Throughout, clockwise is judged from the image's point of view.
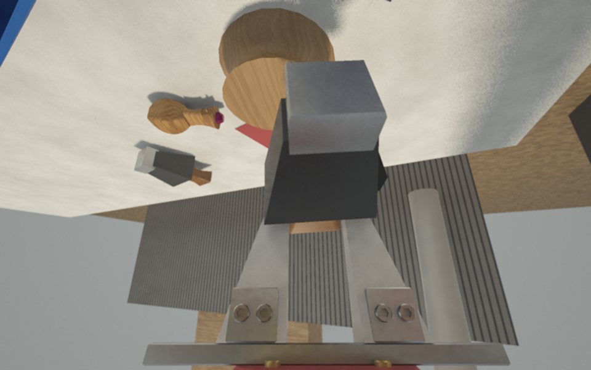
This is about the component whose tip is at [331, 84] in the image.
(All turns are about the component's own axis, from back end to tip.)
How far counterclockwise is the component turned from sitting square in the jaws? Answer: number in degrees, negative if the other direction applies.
4
